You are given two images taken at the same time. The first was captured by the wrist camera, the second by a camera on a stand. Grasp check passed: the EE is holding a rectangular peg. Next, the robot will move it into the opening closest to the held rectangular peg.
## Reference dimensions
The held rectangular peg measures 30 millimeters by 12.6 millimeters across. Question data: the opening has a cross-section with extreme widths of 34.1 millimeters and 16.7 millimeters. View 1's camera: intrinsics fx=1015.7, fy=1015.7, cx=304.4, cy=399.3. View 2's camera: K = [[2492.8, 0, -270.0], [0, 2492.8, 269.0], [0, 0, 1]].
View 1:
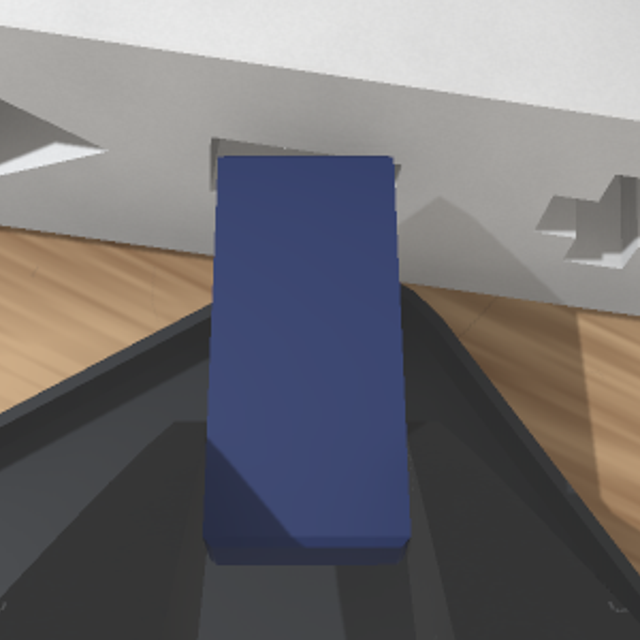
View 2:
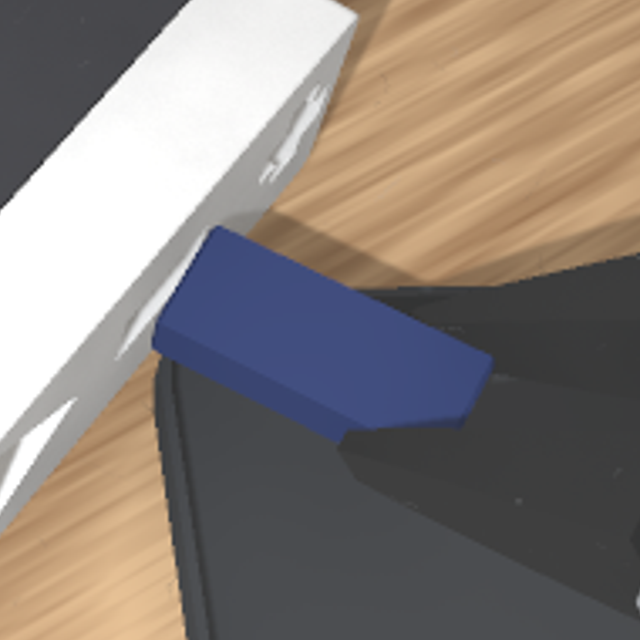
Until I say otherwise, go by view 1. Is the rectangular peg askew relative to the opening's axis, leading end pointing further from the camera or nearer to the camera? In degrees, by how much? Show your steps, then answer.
If it were straight, the rectangular peg would be seen about 54° from end-on
It's seen about 54° from end-on
Its tail end leans 54 - 54 = 0°
Answer: 0°
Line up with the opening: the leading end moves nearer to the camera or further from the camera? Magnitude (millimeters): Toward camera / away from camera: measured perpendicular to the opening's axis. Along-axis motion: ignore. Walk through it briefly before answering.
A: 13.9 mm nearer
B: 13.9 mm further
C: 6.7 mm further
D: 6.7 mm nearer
View 1: leading end at [305, 173], opening at [302, 179]
View 2: leading end at [180, 284], opening at [161, 293]
Let g be the gap along the axis, d the offset away from view 1's camera, and s the offset to the right in view 1
s ≈ 0.4 mm
In view 1 it looks -1.0 mm out along the axis: 0.81 g + 0.59 d = -1.0
In view 2 it looks 2.6 mm out along the axis: 0.98 g + 0.15 d + 0.1 s = 2.6
Solving: g = 3.6 mm, d = -6.7 mm
Answer: C
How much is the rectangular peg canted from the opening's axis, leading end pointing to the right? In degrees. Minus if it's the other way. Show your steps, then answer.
Leading end at [305, 173]
50 mm back along its center line: [306, 437]
If it were straight, that would be at [271, 435]
The difference has a component of 35.0 px to the right
At about 6.38 px/mm, that's 35.0 / 6.38 = 5.5 mm
Its tail end leans asin(5.5 / 50) = 6° that way, so its leading end points to the left
Answer: -6
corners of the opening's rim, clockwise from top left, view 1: [210, 136], [402, 164], [386, 217], [210, 192]
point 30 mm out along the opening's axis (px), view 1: [283, 322]
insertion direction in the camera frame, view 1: [0.11, -0.91, 0.40]
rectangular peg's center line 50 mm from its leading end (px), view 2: [383, 384]
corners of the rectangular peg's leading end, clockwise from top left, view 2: [211, 228], [204, 251], [150, 341], [156, 319]
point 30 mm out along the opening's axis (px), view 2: [273, 363]
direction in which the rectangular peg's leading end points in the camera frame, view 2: [-0.85, -0.44, 0.28]
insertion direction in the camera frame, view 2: [-0.79, -0.52, 0.33]
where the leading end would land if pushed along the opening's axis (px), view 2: [167, 276]
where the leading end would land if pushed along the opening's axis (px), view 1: [308, 156]
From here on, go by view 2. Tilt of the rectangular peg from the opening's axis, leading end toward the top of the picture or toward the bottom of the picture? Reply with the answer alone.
down
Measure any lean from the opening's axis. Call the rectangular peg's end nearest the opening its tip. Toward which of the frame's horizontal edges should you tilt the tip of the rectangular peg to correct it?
Toward the top edge
